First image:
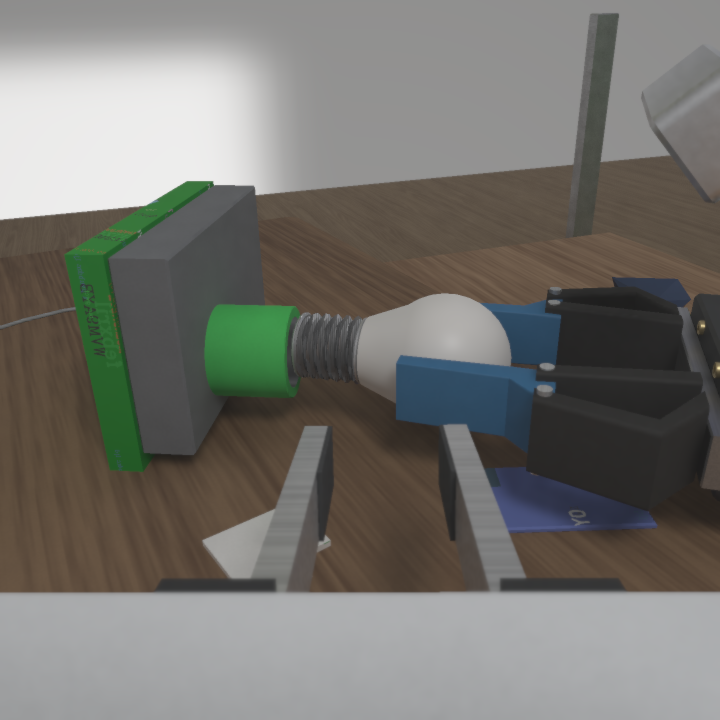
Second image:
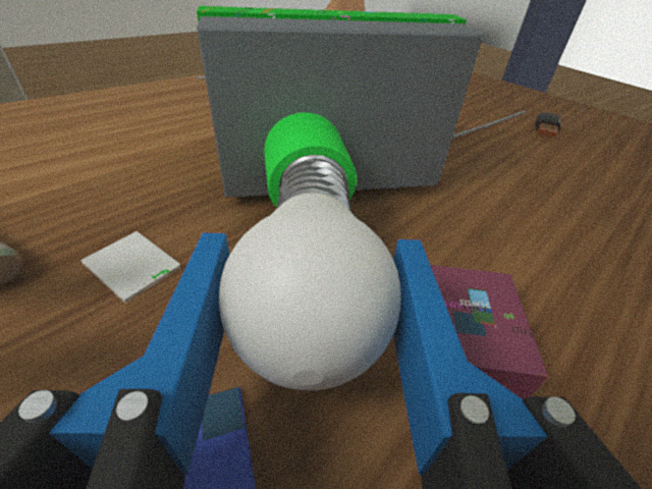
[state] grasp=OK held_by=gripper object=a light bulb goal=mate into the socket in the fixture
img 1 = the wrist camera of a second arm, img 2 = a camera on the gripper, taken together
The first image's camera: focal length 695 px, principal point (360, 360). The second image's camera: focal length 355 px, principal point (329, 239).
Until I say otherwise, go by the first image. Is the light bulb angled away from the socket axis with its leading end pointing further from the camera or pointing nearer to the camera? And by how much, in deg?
Further, 9 degrees
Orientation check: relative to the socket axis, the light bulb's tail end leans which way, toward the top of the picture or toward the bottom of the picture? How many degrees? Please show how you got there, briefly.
Leading end at (301, 344)
50 mm back along its center line: (429, 357)
If it were straight, that would be at (432, 348)
The difference has a component of 9.5 px toward the bottom of the picture
At about 2.68 px/mm, that's 9.5 / 2.68 = 3.5 mm
Its tail end leans asin(3.5 / 50) = 4° that way, so its leading end points toward the top of the picture
Final answer: Down, 4 degrees
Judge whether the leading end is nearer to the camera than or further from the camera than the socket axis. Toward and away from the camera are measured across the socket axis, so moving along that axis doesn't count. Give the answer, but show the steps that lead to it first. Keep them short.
The first image: leading end at (301, 344), socket at (294, 352)
The second image: leading end at (314, 183), socket at (313, 186)
Let g be the gap along the axis, d the offset away from the first image's camera, and s the offset downward in the first image
s ≈ -3.1 mm
In the first image it looks 2.7 mm out along the axis: 0.98 g + 0.2 d = 2.7
In the second image it looks 0.9 mm across the axis (right is positive): 0.77 d - 0.63 s = 0.9
Solving: g = 3.0 mm, d = -1.4 mm
Final answer: Nearer
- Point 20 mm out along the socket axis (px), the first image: (345, 353)
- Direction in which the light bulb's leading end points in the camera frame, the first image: [-0.96, -0.10, 0.26]
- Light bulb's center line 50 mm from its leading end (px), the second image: (311, 279)
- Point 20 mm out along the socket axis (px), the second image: (321, 216)
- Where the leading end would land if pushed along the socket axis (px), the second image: (313, 179)
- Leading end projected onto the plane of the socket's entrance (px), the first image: (294, 344)
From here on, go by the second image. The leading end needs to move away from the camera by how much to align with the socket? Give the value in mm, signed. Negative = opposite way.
3.2
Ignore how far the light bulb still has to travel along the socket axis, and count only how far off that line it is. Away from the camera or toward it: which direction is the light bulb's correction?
Away from the camera.
